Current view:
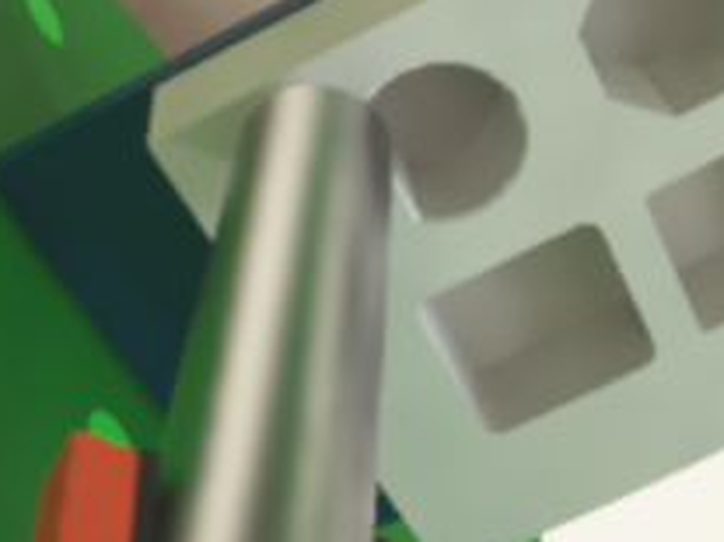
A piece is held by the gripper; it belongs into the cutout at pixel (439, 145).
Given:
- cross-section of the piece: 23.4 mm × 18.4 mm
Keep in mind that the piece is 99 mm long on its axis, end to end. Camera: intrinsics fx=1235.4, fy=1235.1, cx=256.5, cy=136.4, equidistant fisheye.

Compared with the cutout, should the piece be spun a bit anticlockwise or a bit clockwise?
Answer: clockwise
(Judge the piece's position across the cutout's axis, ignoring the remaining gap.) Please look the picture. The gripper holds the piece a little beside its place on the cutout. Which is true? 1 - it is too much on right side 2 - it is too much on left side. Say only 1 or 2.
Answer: 2
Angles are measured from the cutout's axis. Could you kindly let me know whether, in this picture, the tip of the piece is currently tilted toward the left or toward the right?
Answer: The tip is tilted toward the right.
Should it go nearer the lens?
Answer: No
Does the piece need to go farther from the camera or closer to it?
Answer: Farther from the camera, by 5.0 mm.
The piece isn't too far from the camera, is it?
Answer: No, it isn't.
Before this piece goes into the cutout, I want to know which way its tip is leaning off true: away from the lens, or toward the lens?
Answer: Toward the lens
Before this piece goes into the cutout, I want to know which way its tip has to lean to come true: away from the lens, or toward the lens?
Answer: Away from the lens
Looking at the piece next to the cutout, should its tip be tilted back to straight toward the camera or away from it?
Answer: Its tip should be tilted back away from the camera.
